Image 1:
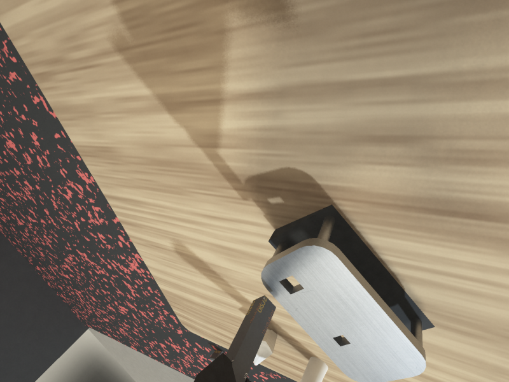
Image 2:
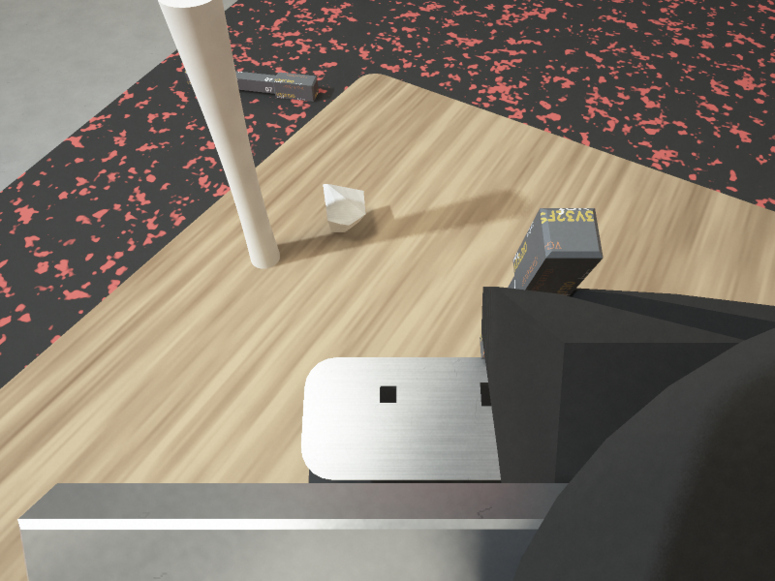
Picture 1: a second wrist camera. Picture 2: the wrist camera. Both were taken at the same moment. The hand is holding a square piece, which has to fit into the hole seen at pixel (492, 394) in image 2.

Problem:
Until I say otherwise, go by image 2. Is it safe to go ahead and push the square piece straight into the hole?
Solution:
No. Shift the square piece 15.1 mm down in the image. Then guide it straight in.
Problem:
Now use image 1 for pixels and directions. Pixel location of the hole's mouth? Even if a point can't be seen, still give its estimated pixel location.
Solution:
(291, 285)
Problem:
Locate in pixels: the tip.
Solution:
(264, 303)
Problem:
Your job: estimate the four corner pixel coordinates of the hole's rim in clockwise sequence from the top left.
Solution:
(279, 281), (292, 275), (304, 288), (290, 294)
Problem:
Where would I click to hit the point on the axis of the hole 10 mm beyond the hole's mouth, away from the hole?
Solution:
(284, 301)
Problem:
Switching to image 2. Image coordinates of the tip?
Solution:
(491, 348)
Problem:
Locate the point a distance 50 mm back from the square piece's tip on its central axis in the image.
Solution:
(527, 296)
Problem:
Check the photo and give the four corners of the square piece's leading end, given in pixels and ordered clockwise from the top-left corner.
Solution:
(479, 337), (502, 337), (504, 359), (481, 359)
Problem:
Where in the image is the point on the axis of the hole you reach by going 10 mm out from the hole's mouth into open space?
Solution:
(498, 388)
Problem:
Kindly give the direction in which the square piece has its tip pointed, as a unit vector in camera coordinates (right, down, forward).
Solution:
[0.00, 0.37, 0.93]
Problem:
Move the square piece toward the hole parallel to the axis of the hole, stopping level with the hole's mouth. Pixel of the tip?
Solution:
(489, 351)
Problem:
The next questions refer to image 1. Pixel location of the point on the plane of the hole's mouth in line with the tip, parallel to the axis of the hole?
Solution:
(268, 295)
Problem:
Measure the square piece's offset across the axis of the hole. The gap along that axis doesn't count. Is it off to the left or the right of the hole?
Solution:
left
